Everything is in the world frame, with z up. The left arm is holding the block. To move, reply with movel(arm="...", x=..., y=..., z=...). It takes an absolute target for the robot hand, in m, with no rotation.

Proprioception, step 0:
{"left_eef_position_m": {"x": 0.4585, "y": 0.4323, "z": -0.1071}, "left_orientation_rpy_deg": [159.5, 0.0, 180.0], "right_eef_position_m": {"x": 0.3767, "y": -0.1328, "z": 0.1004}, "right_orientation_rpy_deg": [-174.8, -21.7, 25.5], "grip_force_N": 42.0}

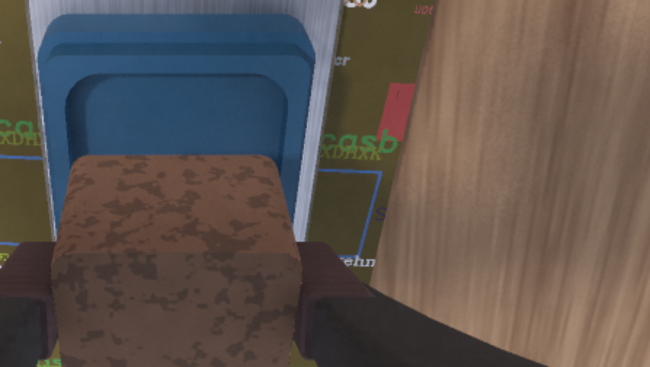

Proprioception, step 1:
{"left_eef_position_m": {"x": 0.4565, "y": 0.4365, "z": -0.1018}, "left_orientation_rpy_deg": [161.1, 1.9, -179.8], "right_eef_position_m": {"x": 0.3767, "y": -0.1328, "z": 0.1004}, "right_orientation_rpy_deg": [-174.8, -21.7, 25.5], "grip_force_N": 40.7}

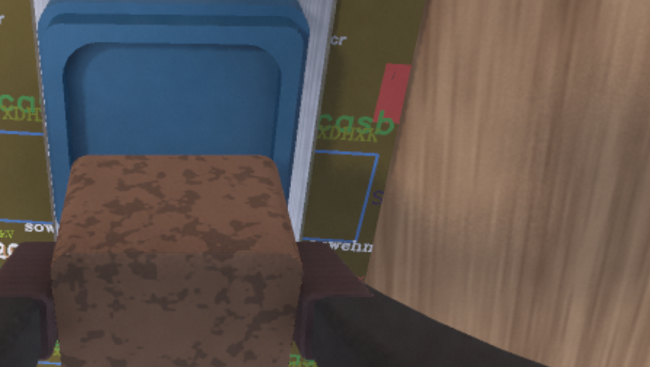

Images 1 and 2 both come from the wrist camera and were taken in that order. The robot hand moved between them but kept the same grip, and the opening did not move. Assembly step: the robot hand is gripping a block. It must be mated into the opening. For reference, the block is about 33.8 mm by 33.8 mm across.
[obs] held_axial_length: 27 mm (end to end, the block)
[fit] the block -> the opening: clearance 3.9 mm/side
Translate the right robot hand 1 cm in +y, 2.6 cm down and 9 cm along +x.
movel(arm="right", x=0.4667, y=-0.1228, z=0.0744)
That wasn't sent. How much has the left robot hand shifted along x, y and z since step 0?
{"x": -0.0020, "y": 0.0042, "z": 0.0053}
